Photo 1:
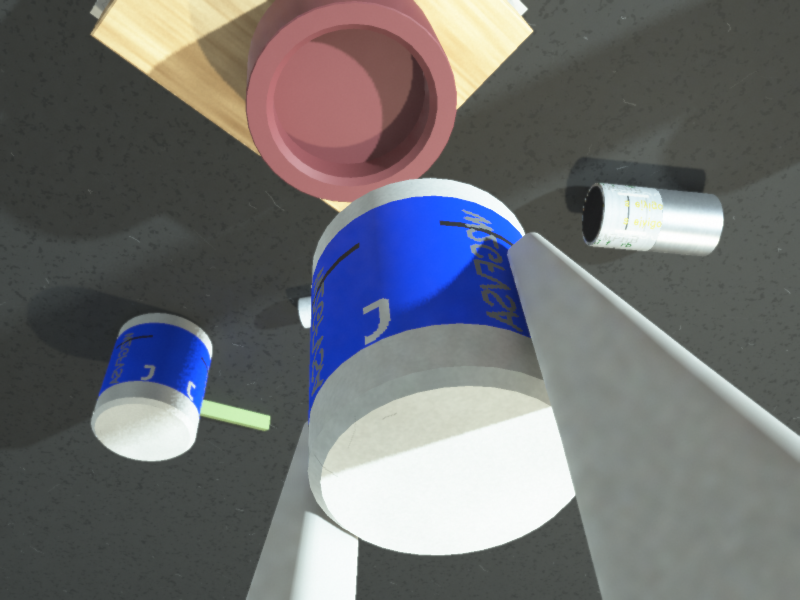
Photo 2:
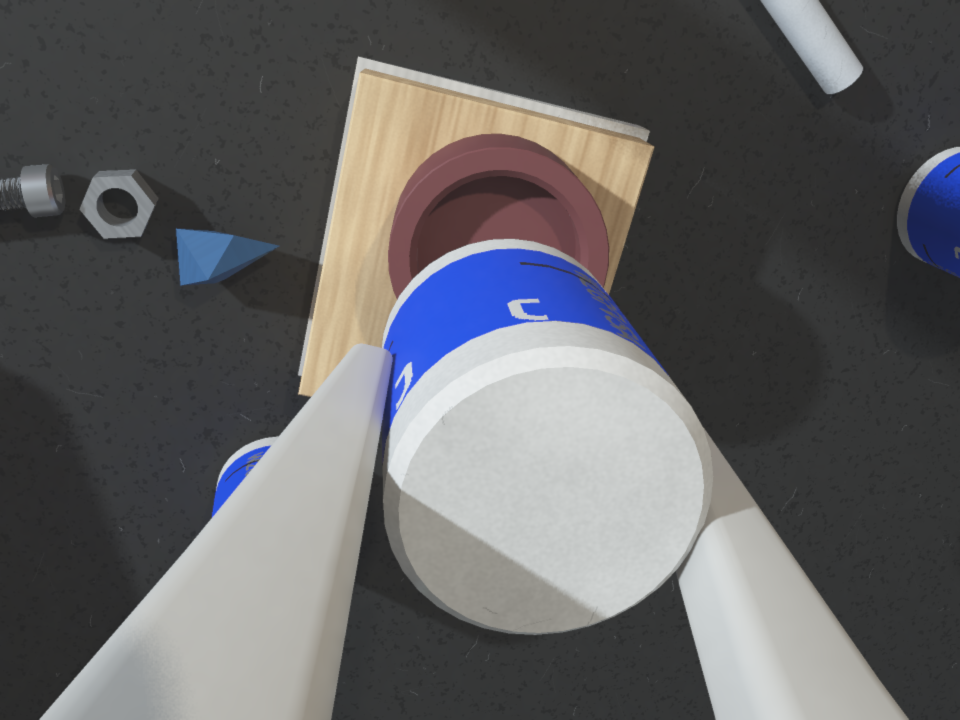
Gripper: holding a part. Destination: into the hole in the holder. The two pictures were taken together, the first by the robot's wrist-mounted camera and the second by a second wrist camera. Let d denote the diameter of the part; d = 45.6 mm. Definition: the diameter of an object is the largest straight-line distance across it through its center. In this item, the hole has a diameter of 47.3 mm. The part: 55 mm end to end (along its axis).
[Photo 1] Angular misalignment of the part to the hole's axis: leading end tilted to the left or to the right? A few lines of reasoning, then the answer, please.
Leading end at [420, 267]
50 mm back along its center line: [449, 452]
If it were straight, that would be at [467, 443]
The difference has a component of 19.9 px to the left
At about 6.19 px/mm, that's 19.9 / 6.19 = 3.2 mm
Its rear end leans asin(3.2 / 50) = 4° that way, so its leading end points to the right
Final answer: Right
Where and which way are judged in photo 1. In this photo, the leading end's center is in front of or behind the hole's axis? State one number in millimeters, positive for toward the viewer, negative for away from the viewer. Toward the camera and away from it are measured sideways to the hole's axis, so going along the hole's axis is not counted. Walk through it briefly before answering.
Photo 1: leading end at [420, 267], hole at [352, 110]
Photo 2: leading end at [500, 351], hole at [499, 260]
Let g be the gap along the axis, d the offset away from photo 1's camera, and s the offset to the right in photo 1
s ≈ 7.4 mm
In photo 1 it looks 34.3 mm out along the axis: 0.4 g + 0.91 d - 0.03 s = 34.3
In photo 2 it looks 16.9 mm out along the axis: 0.26 g - 0.42 d - 0.87 s = 16.9
Solving: g = 88.3 mm, d = -0.9 mm
Final answer: 0.9
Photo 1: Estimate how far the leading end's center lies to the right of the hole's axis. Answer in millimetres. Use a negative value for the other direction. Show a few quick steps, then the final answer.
Leading end at [420, 267], hole at [352, 110]
Gap along the axis ≈ 87.3 mm
Pushed straight in, it lands at [376, 102]
Its miss has a component of 24.7 px to the right
Scale that way ≈ 3.35 px/mm
Offset = 24.7 / 3.35 = 7.4 mm
Final answer: 7.4
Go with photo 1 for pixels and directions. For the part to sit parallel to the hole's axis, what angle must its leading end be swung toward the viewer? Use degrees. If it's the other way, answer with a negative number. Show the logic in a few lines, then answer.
Leading end at [420, 267]
50 mm back along its center line: [449, 452]
If it were straight, that would be at [467, 443]
The difference has a component of 5.5 px away from the viewer
At about 4.14 px/mm, that's 5.5 / 4.14 = 1.3 mm
Its rear end leans asin(1.3 / 50) = 1° that way, so its leading end points toward the viewer
Final answer: -1
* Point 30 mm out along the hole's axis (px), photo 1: [362, 155]
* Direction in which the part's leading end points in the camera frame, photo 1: [-0.06, -0.64, 0.77]
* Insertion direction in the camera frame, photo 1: [-0.12, -0.60, 0.79]
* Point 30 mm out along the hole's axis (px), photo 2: [506, 290]
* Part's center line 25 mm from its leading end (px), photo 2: [520, 409]
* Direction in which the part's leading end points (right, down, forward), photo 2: [-0.11, -0.39, 0.92]
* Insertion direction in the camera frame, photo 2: [-0.05, -0.36, 0.93]
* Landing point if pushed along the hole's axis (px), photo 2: [480, 243]
